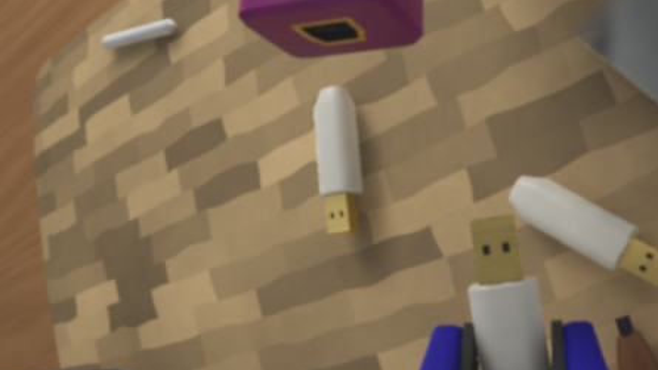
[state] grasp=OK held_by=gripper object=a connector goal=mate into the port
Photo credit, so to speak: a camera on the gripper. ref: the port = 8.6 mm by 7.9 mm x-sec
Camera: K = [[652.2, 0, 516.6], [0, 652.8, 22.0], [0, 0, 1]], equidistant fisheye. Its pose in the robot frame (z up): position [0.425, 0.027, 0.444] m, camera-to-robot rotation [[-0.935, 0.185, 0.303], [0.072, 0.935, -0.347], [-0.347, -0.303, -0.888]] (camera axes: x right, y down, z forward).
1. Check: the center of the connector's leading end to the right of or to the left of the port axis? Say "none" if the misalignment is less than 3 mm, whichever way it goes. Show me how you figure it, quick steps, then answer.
Tip at [492, 217], port at [332, 32]
Gap along the axis ≈ 29.2 mm
Pushed straight in, it lands at [484, 67]
Its miss has a component of 151.8 px right
Scale that way ≈ 5.55 px/mm
Offset = 151.8 / 5.55 = 27.4 mm
Answer: right
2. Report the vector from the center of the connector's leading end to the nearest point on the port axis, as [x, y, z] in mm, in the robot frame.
[15.0, -0.9, 29.4]
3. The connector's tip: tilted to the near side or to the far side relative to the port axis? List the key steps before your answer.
If it were straight, the connector would be seen about 85° from end-on
It's seen about 89° from end-on
Its rear end leans 89 - 85 = 4° to the far side, so its tip points to the near side
Answer: near side
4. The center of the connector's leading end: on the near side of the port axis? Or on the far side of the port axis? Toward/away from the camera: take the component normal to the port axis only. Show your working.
Tip at [492, 217], port at [332, 32]
Gap along the axis ≈ 29.2 mm
Pushed straight in, it lands at [484, 67]
Its miss has a component of 35.1 px to the far side
Scale that way ≈ 1.89 px/mm
Offset = 35.1 / 1.89 = 18.6 mm
Answer: far side
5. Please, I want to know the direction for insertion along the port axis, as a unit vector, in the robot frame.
[0.00, -1.00, -0.03]
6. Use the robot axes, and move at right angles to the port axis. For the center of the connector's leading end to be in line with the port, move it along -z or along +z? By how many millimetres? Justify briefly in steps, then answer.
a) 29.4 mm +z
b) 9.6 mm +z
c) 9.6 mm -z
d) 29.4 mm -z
Move right ≈ -27.4 mm, along [-0.88, 0.02, -0.48]
Move to the far side ≈ -18.5 mm, along [0.48, 0.03, -0.88]
z: -27.4 × -0.48 + -18.5 × -0.88 = 29.4 mm
Answer: a
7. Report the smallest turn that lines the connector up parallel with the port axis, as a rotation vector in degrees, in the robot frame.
[6, 0, -3]
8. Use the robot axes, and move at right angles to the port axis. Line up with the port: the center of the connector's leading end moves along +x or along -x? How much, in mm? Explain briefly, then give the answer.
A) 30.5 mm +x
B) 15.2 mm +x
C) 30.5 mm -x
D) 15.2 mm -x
Move right ≈ -27.4 mm, along [-0.88, 0.02, -0.48]
Move to the far side ≈ -18.5 mm, along [0.48, 0.03, -0.88]
x: -27.4 × -0.88 + -18.5 × 0.48 = 15.2 mm
Answer: B
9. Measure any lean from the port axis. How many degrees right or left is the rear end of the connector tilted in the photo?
6° right.
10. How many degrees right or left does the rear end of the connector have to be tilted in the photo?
6° left.
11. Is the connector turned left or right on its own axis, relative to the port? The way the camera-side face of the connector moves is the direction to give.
right
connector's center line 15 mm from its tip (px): [504, 297]
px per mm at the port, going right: 5.9
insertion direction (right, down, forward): [-0.06, -0.92, 0.38]
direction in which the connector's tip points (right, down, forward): [-0.15, -0.94, 0.31]
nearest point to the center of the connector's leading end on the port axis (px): [328, 209]
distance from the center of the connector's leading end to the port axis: 33.1 mm
